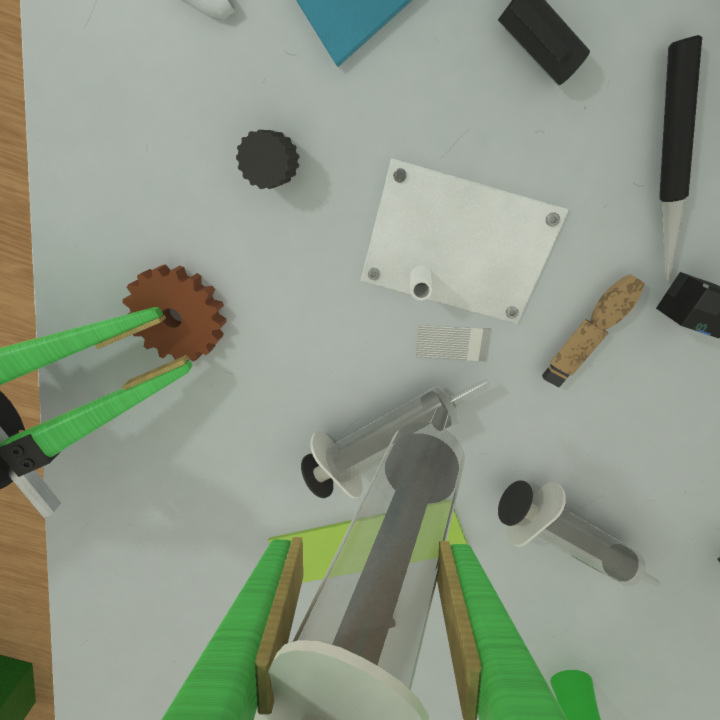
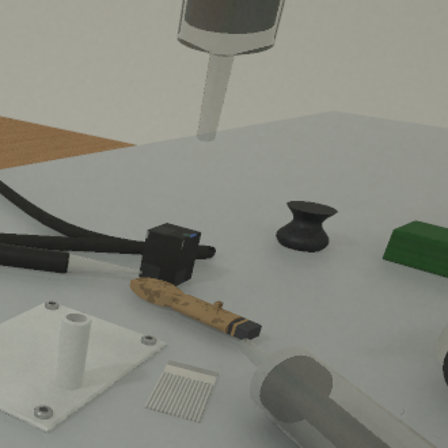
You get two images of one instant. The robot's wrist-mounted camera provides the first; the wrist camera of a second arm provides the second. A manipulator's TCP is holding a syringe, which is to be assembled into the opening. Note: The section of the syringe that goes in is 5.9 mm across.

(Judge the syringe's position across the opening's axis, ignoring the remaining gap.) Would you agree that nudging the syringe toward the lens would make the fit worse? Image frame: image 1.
No
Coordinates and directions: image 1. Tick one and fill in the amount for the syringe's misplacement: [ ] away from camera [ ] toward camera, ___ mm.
Away from camera, 27.2 mm
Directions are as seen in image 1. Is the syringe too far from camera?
Yes
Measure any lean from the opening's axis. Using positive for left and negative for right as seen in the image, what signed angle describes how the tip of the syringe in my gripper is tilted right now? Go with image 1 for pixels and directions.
-14.1°
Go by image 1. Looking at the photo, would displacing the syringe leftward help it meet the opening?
Yes
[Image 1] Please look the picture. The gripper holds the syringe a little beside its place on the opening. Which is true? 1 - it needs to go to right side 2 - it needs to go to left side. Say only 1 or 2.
2
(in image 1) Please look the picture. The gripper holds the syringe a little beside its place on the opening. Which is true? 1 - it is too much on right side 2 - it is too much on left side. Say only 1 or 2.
1
